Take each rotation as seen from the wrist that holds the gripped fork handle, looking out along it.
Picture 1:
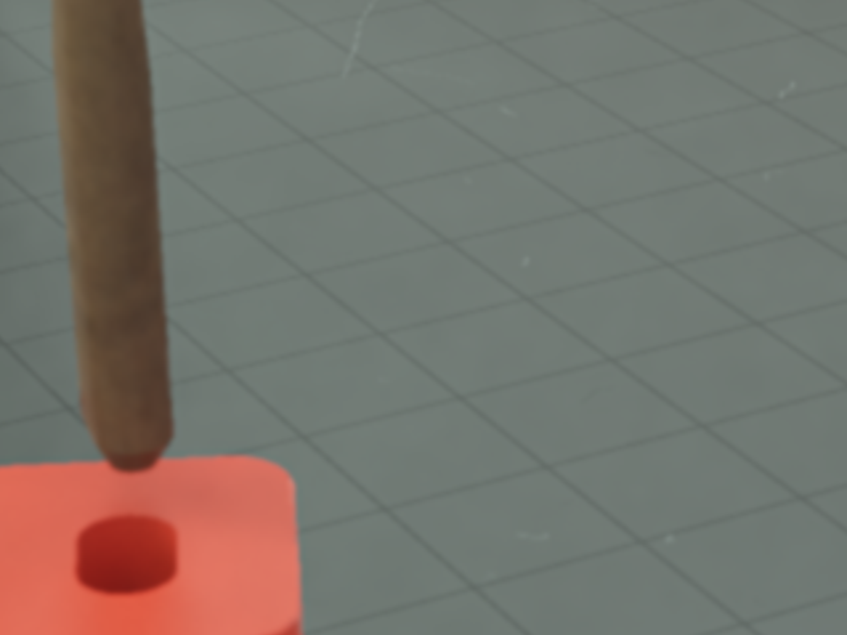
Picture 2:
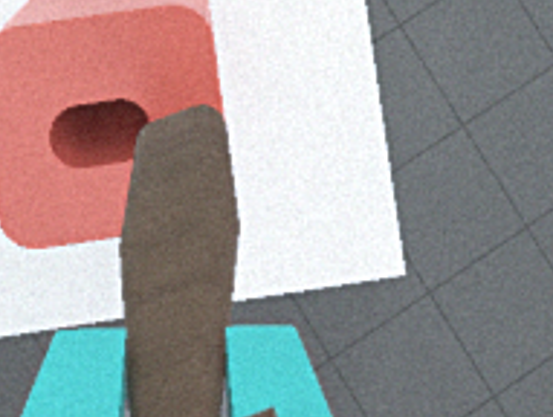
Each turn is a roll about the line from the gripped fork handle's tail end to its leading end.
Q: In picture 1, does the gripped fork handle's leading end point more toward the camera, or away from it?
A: Away
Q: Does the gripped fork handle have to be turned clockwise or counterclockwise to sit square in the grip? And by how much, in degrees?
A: 19.6° clockwise
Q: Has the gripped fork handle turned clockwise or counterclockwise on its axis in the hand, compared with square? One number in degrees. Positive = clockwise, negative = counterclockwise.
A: -19.6
